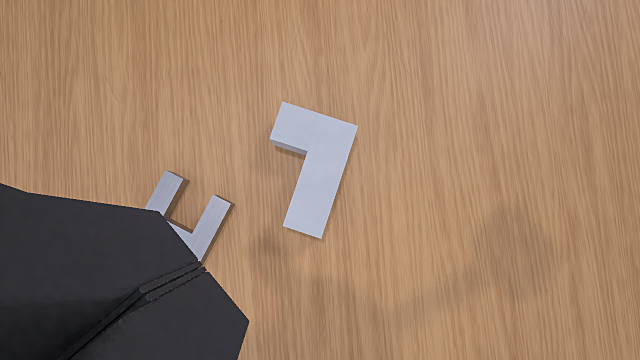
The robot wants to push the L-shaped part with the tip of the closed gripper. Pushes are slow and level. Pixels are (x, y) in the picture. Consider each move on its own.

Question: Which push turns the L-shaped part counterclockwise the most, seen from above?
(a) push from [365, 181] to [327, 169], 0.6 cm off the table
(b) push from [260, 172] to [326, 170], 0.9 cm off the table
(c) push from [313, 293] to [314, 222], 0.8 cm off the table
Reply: (b)
